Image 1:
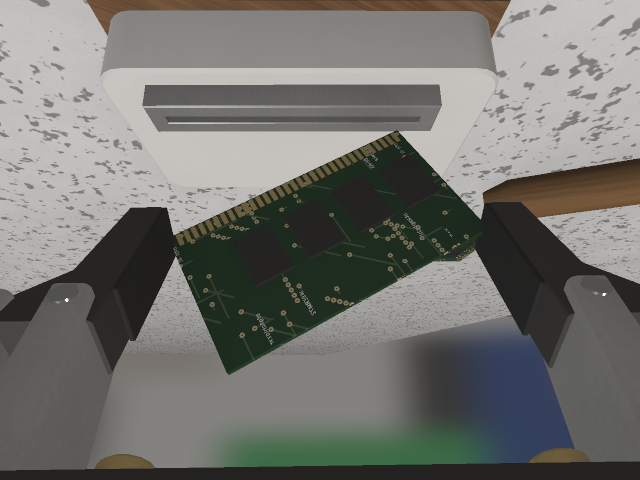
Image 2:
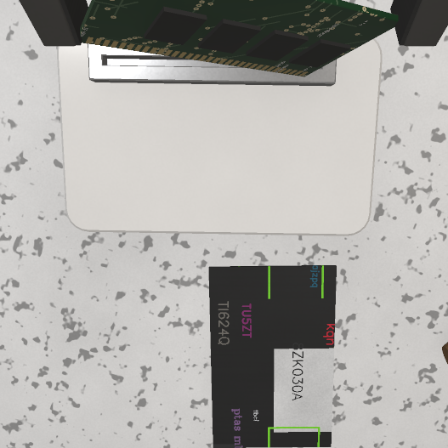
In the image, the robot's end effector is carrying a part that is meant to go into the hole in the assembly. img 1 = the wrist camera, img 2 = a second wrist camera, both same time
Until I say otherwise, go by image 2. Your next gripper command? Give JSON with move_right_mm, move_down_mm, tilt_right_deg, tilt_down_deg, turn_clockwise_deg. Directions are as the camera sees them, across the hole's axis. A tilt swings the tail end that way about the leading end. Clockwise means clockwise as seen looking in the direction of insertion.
{"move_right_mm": 1.1, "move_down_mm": -2.2, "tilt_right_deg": -29, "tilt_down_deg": 12, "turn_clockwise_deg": 1}
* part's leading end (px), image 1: (289, 182)
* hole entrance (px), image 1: (293, 120)
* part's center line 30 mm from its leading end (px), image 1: (347, 267)
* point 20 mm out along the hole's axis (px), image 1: (293, 185)
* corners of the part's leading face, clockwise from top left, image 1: (172, 235), (392, 131), (392, 135), (175, 238)
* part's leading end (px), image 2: (205, 59)
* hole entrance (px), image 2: (212, 61)
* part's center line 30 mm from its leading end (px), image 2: (262, 8)
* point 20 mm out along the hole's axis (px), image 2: (208, 49)
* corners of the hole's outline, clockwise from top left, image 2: (102, 55), (322, 58), (321, 68), (102, 64)
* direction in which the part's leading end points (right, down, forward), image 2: [-0.48, 0.05, 0.88]
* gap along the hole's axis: 18 mm
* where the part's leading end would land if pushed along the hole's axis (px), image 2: (209, 69)
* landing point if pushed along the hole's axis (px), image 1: (290, 124)
